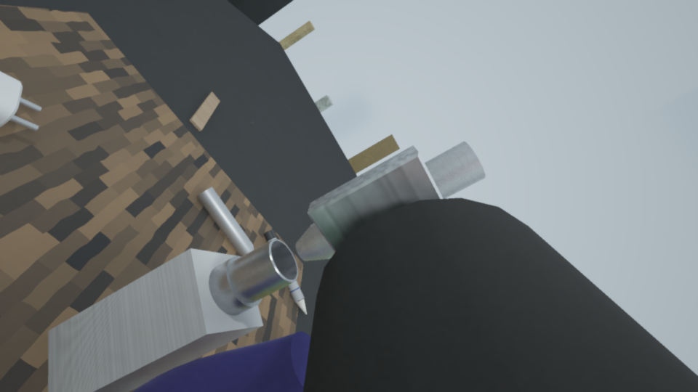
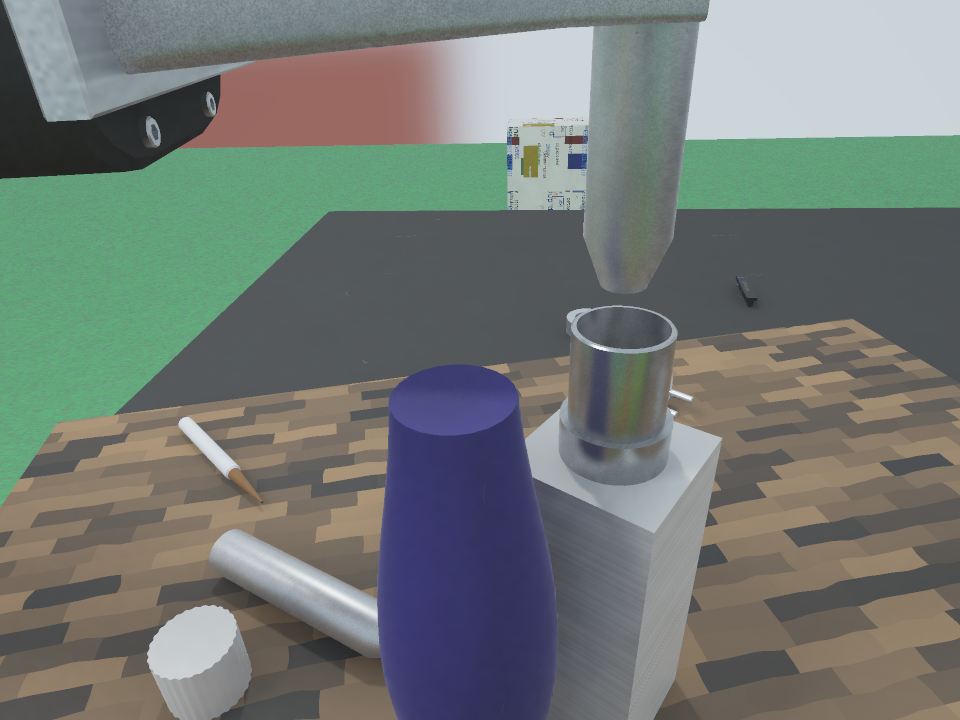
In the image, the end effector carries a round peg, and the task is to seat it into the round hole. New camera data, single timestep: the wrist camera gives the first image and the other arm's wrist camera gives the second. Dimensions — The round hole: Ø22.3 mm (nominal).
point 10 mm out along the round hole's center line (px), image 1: (300, 251)

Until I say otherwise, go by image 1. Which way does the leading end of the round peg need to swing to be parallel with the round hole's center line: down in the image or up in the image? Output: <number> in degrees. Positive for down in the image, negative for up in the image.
0

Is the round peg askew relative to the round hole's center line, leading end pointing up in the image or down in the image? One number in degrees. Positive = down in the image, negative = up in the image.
0
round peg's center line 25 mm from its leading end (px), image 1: (343, 229)
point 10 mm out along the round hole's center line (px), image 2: (627, 287)
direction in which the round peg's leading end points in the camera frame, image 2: [0.03, 0.87, 0.49]
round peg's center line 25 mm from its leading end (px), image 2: (632, 174)
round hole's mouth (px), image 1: (284, 259)
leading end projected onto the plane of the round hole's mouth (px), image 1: (284, 260)
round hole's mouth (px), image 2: (623, 326)
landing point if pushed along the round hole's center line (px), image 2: (619, 326)

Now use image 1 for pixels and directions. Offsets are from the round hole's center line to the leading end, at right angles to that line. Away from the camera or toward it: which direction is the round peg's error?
Toward the camera.
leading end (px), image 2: (623, 284)
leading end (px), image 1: (301, 251)

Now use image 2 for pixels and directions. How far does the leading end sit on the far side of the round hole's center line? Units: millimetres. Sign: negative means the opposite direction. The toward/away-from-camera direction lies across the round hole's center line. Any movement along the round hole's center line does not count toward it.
-0.2
